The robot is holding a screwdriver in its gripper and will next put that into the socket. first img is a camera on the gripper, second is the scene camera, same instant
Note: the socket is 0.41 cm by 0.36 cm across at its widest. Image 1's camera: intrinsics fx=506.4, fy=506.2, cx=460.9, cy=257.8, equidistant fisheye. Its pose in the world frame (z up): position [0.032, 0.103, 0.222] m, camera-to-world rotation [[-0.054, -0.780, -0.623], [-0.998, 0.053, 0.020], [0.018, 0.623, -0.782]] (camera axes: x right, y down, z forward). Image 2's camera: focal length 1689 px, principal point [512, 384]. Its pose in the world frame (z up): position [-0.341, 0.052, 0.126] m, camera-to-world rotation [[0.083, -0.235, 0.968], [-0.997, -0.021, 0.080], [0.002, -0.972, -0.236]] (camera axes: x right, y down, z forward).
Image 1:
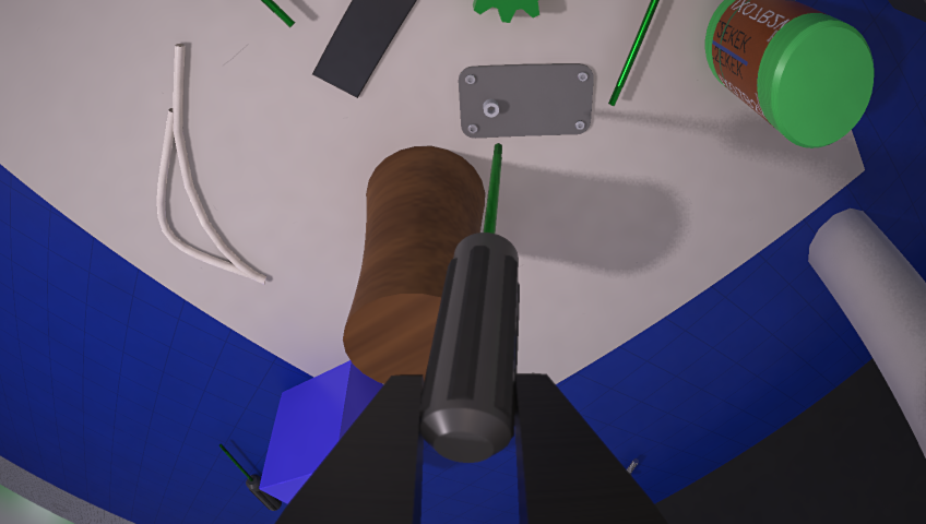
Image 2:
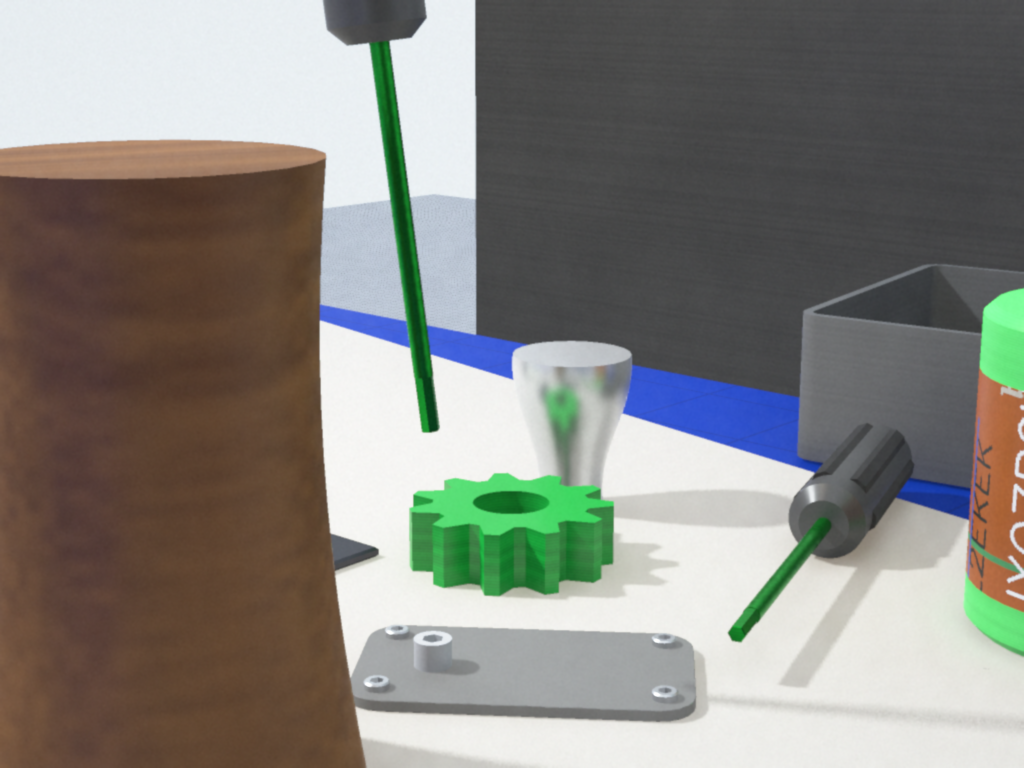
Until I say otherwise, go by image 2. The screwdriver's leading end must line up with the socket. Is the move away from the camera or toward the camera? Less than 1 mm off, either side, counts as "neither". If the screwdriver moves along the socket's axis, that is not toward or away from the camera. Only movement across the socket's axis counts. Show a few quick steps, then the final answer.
Image 2: tip at [431, 431], socket at [432, 638]
Image 1: tip at [498, 146], socket at [491, 110]
Let g be the gap along the axis, d the offset away from image 2's camera, and s the offset to the right in image 2
s ≈ 0.1 mm
In image 2 it looks 36.4 mm out along the axis: 0.93 g + 0.38 d = 36.4
In image 1 it looks 14.3 mm out along the axis: 0.38 g - 0.93 d + 0.01 s = 14.3
Solving: g = 38.9 mm, d = 0.5 mm
=> neither
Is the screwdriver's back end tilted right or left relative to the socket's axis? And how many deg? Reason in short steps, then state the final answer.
Tip at [431, 431]
50 mm back along its center line: [393, 149]
If it were straight, that would be at [428, 148]
The difference has a component of 34.7 px left
At about 5.85 px/mm, that's 34.7 / 5.85 = 5.9 mm
Its back end leans asin(5.9 / 50) = 7° that way, so its tip points right
=> left, 7 degrees
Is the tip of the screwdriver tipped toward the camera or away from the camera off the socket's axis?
toward
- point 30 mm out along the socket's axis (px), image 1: [496, 137]
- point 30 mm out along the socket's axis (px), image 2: [431, 481]
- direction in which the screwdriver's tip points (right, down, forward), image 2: [0.12, 0.97, 0.20]
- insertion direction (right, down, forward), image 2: [0.00, 0.97, 0.24]
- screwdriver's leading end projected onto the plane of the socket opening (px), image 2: [433, 637]
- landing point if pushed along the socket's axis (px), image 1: [491, 109]
